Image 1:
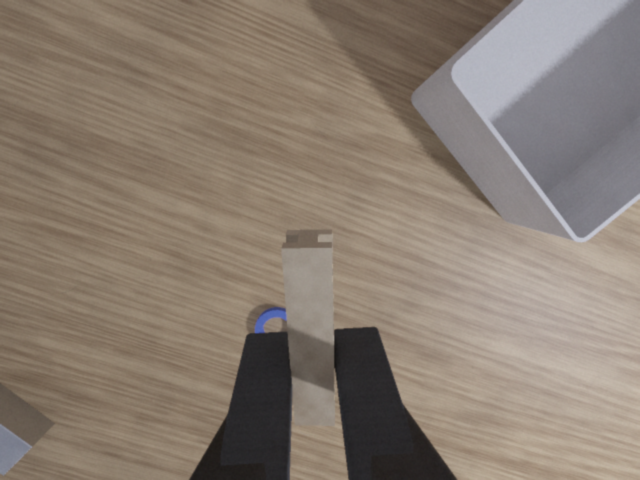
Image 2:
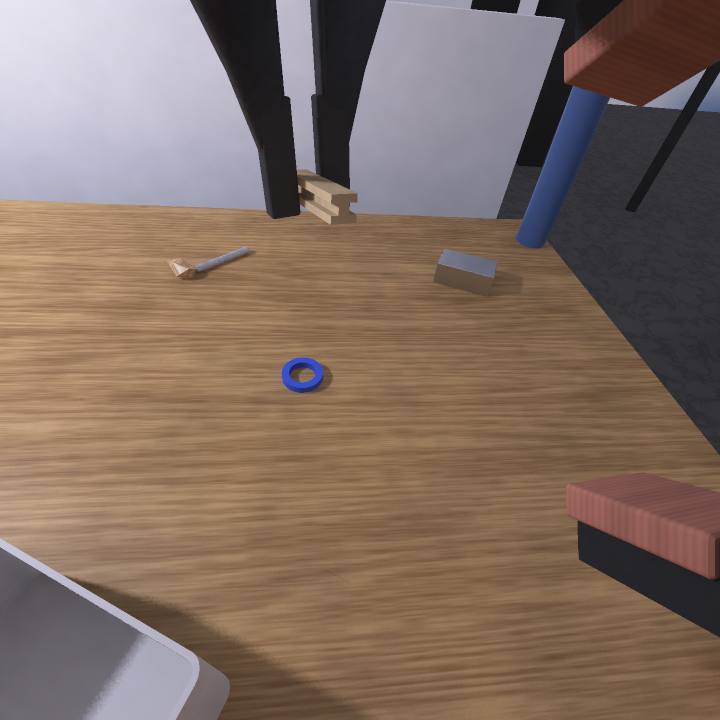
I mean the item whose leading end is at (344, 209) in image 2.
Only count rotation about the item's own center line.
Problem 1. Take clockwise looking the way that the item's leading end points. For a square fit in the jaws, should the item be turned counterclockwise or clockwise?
clockwise

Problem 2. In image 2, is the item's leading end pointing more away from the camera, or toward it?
toward

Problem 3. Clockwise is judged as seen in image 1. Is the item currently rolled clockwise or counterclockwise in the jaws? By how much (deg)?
clockwise, 5 degrees

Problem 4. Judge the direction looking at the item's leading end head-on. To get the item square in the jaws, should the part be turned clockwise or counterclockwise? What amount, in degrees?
counterclockwise, 5 degrees
